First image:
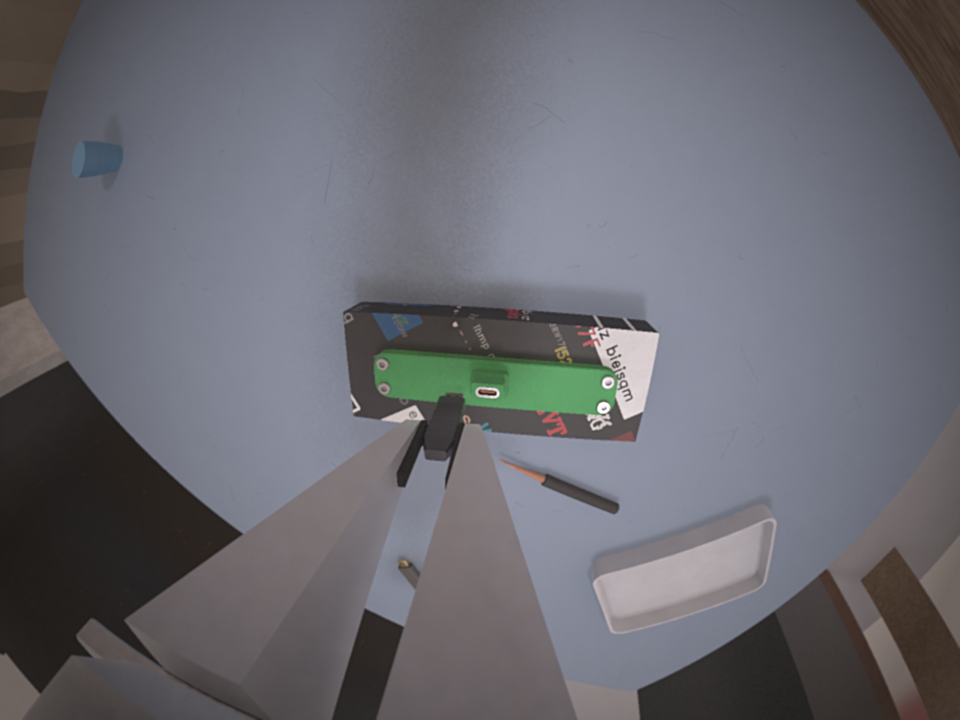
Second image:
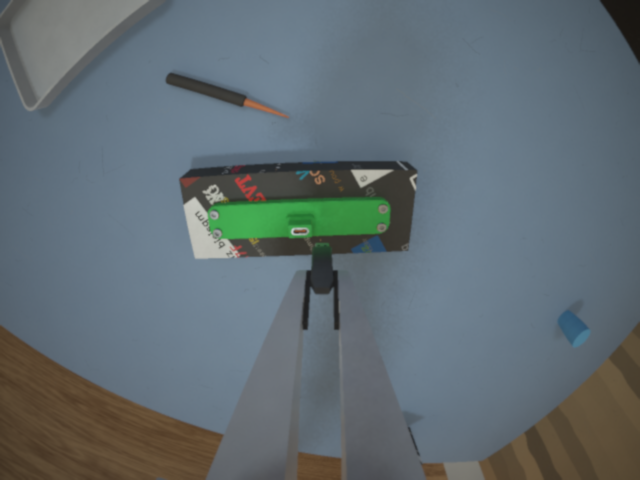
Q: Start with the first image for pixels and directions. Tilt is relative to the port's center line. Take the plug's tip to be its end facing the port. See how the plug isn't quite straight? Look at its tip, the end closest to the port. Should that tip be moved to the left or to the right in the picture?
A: Right

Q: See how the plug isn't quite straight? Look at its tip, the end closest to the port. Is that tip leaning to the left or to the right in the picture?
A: Left

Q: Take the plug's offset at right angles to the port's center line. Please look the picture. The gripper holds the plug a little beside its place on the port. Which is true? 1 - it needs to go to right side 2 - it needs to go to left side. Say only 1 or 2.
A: 1

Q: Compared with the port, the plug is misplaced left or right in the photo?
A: Left

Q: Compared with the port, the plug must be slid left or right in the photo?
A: Right
